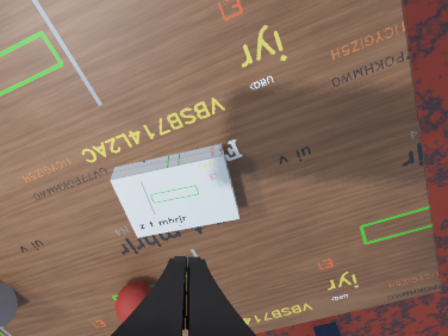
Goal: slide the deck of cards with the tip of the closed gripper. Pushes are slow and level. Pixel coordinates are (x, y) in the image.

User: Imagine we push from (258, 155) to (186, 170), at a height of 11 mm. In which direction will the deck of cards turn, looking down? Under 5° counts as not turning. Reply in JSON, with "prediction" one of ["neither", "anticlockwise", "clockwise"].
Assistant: {"prediction": "anticlockwise"}

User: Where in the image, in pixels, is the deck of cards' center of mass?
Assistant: (177, 193)

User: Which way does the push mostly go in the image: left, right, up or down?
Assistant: left
